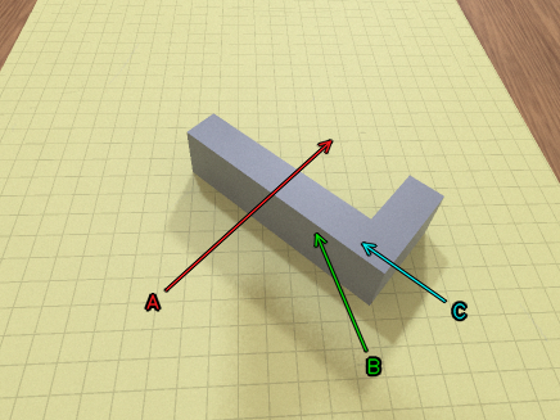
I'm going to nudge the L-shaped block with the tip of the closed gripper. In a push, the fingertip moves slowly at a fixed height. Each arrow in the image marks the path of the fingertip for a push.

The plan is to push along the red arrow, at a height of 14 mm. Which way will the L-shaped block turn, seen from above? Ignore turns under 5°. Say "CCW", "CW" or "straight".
CW
